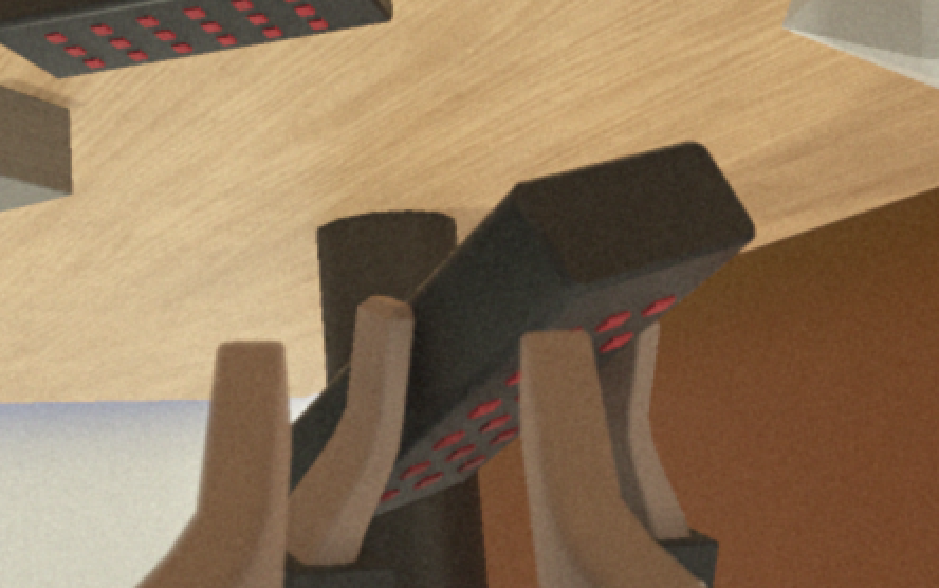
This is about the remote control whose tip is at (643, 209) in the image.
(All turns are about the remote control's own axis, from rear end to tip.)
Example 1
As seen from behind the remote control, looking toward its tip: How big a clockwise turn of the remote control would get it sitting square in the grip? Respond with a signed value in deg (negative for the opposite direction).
-16

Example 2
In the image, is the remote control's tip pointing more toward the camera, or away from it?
toward
